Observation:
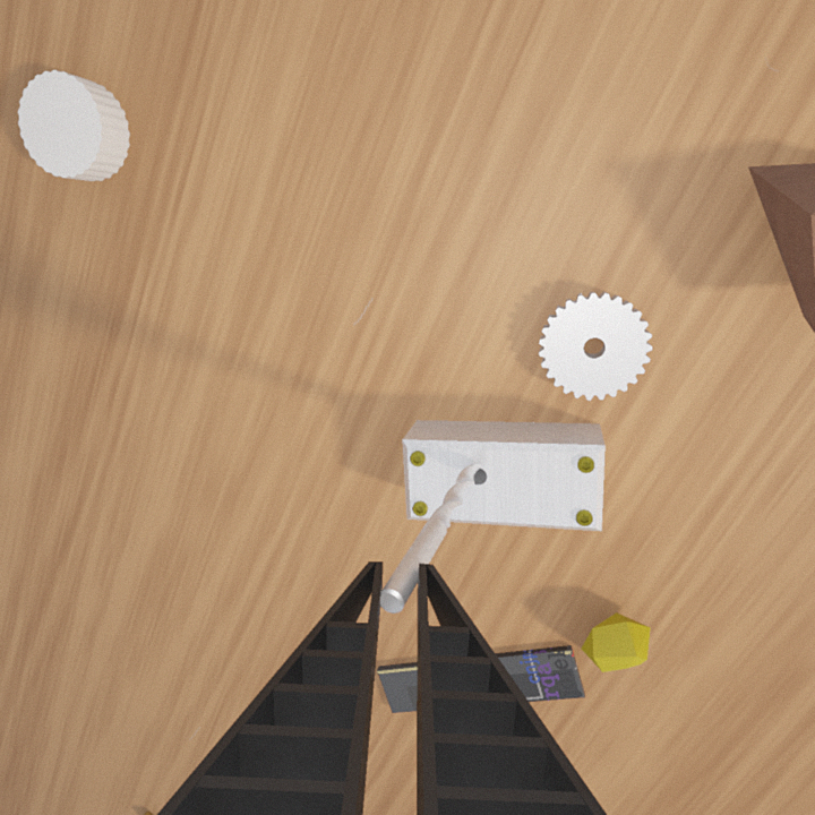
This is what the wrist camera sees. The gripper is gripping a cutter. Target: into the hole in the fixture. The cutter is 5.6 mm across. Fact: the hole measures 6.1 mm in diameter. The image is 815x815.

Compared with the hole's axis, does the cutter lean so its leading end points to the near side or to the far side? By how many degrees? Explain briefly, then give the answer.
If it were straight, the cutter would be seen about 23° from end-on
It's seen about 26° from end-on
Its back end leans 26 - 23 = 3° to the far side, so its leading end points to the near side
=> 3° to the near side
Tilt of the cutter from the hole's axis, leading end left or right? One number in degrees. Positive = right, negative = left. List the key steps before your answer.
Leading end at (473, 468)
50 mm back along its center line: (426, 544)
If it were straight, that would be at (445, 545)
The difference has a component of 19.0 px left
At about 4.2 px/mm, that's 19.0 / 4.2 = 4.5 mm
Its back end leans asin(4.5 / 50) = 5° that way, so its leading end points right
=> +5
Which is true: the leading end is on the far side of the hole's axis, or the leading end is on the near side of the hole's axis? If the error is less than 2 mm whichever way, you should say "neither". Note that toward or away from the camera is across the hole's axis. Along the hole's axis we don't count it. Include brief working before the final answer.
Leading end at (473, 468), hole at (477, 476)
Gap along the axis ≈ 1.6 mm
Pushed straight in, it lands at (473, 466)
Its miss has a component of 8.1 px to the near side
Scale that way ≈ 2.87 px/mm
Offset = 8.1 / 2.87 = 2.8 mm
=> near side
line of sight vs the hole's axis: 23°
